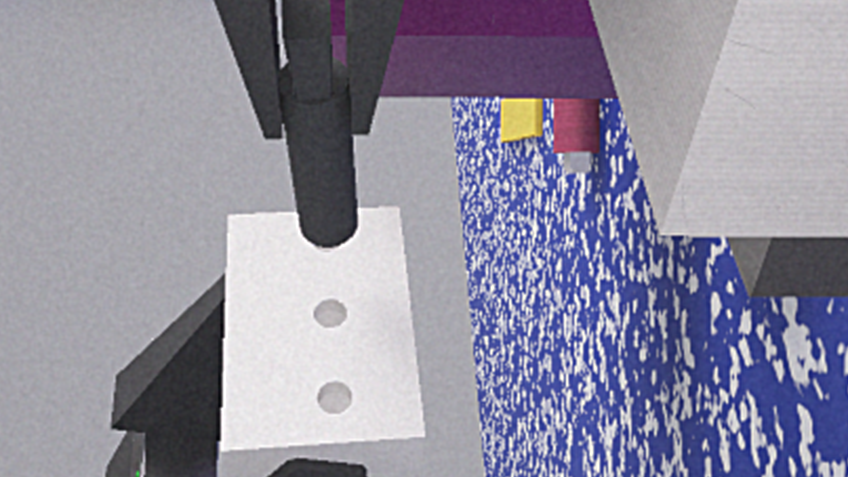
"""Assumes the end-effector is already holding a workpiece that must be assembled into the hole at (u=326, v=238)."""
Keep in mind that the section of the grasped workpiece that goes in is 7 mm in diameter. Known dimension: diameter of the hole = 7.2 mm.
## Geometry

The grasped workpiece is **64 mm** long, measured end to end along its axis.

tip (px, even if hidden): (330, 236)
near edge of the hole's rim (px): (327, 251)
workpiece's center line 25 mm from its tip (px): (322, 163)
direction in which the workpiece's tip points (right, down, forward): [0.01, 0.63, 0.77]
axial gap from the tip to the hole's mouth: 0.0113 m
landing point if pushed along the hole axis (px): (331, 266)

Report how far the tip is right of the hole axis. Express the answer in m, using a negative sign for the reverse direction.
0.0008

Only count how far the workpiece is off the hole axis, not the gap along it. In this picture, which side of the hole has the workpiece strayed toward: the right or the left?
It has strayed toward the right.

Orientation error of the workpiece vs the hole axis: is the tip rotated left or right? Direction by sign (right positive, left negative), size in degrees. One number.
2

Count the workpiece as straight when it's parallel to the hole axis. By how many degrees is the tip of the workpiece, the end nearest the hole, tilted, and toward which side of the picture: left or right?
2° to the right

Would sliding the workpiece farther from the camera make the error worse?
No

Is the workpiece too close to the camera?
Yes.
